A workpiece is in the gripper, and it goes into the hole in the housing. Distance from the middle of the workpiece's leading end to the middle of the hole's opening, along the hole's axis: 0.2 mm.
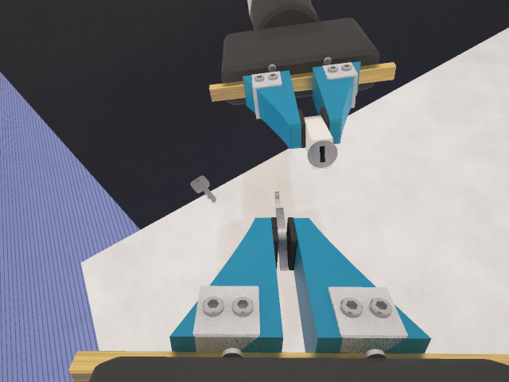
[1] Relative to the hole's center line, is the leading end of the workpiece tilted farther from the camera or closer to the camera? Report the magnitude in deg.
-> farther, 2 degrees

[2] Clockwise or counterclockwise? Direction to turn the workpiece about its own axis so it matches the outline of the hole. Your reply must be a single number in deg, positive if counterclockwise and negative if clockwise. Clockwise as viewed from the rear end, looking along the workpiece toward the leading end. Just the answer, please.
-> +2

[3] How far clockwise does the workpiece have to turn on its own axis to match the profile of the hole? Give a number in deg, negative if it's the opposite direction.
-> -2

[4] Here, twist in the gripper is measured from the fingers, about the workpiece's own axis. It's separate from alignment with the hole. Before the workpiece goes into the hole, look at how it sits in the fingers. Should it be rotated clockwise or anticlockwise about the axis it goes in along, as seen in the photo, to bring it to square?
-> It should be rotated clockwise.

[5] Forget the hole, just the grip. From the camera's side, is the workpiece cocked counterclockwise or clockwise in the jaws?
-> counterclockwise

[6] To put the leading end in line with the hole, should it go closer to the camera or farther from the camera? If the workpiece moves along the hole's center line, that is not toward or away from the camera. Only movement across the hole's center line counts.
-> closer

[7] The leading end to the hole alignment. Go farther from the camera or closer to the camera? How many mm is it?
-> closer, 15 mm
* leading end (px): (276, 193)
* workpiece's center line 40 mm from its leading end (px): (282, 244)
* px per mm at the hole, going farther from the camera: 1.9
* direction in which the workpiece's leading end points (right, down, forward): [0.02, -0.49, 0.87]
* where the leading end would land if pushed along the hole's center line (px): (276, 193)
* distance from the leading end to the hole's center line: 29 mm
